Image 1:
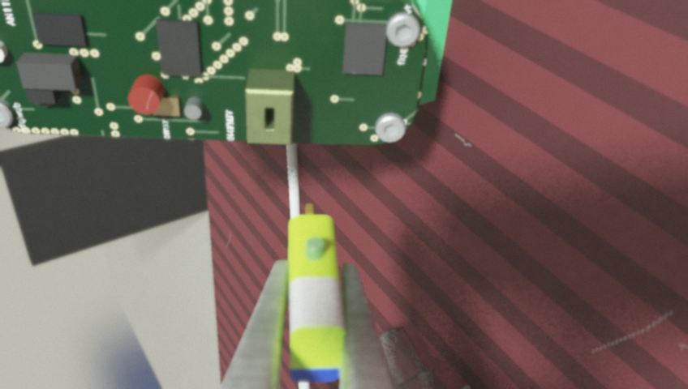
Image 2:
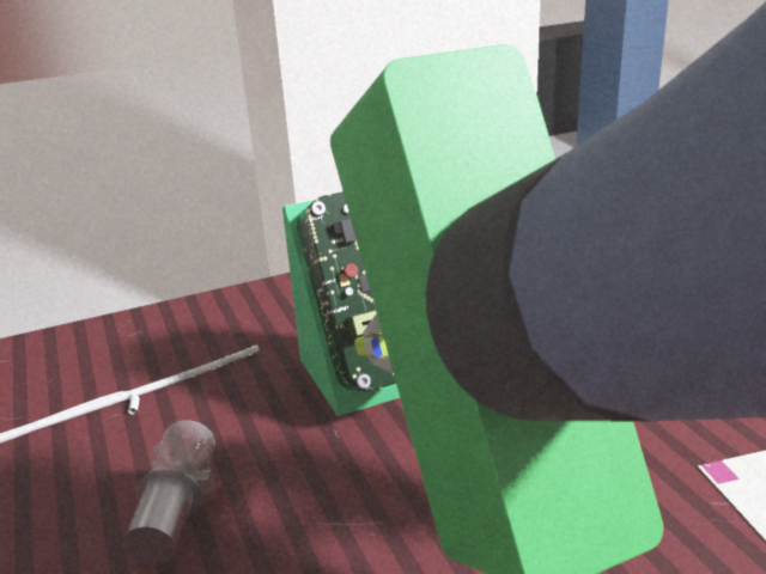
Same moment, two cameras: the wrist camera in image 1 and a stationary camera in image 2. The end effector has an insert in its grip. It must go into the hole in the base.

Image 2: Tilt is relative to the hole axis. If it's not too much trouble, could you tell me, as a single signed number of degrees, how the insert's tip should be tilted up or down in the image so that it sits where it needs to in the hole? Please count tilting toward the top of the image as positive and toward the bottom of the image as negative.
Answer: -3°
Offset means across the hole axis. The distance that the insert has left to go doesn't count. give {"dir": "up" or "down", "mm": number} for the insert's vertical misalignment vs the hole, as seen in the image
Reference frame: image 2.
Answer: {"dir": "down", "mm": 8.4}
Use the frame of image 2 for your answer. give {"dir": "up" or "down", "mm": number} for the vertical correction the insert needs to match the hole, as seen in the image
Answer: {"dir": "up", "mm": 8.4}
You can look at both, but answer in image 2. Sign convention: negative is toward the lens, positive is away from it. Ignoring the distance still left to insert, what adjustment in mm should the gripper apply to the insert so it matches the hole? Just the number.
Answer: 7.9
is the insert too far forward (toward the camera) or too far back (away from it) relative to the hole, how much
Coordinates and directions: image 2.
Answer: too far forward, 7.9 mm
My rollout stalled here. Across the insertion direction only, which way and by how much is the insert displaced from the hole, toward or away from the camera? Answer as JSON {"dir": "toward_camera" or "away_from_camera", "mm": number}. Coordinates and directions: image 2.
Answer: {"dir": "toward_camera", "mm": 7.9}
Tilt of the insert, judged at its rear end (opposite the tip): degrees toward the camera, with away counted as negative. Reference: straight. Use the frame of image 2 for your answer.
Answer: 2°
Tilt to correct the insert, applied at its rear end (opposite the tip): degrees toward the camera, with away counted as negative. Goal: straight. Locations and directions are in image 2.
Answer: -2°
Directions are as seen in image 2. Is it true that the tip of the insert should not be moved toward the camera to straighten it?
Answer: No
